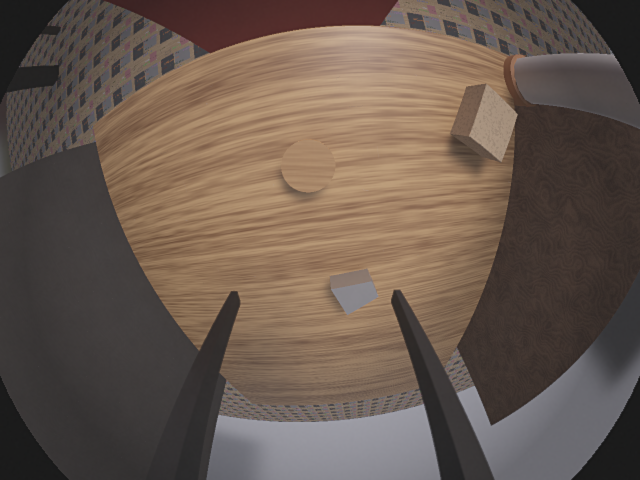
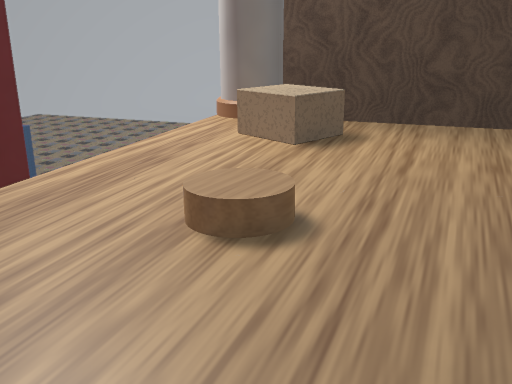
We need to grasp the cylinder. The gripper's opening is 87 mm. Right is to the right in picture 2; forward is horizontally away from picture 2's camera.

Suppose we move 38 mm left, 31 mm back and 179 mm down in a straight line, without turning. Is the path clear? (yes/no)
no
